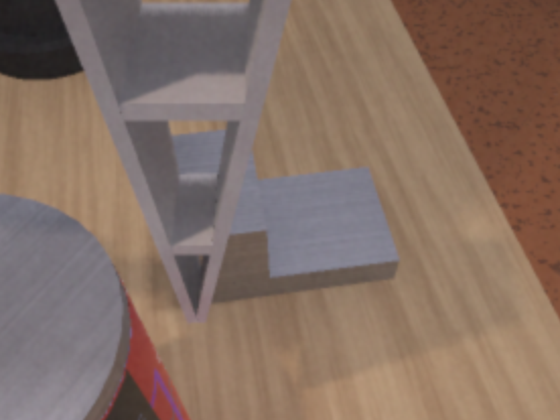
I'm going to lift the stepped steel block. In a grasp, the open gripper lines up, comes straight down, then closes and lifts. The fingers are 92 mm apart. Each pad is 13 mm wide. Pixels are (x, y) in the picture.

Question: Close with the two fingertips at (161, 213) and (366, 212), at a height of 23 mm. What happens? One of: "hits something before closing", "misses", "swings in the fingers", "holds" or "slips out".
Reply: holds
